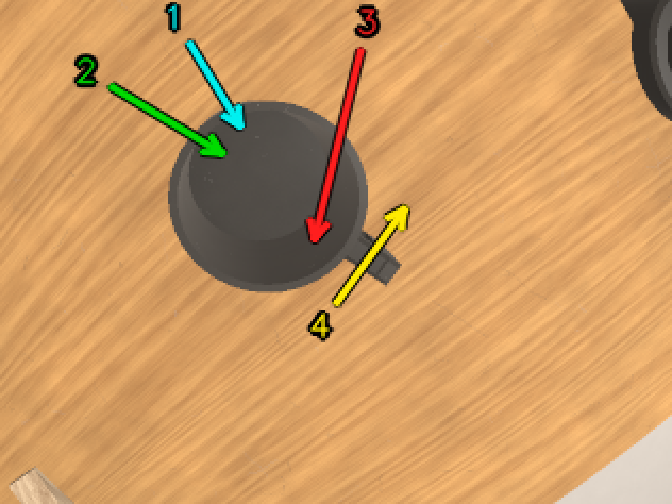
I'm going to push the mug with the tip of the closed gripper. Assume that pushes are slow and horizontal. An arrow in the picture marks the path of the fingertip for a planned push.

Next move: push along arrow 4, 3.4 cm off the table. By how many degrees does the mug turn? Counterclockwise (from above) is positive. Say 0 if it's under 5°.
34
